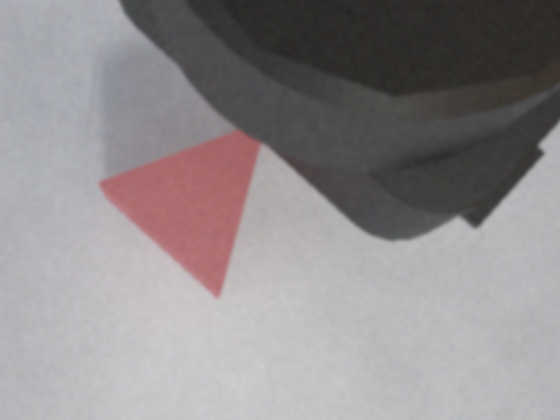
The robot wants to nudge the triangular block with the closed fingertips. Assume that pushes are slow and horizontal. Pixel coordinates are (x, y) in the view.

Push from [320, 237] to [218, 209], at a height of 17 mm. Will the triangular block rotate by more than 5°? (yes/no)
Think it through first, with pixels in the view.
In the view, it goes mostly left.
The center of mass is at [195, 205].
The push's line passes through the center of mass.
Pushing left, through the center of mass, slides it with almost no turn.
Answer: no
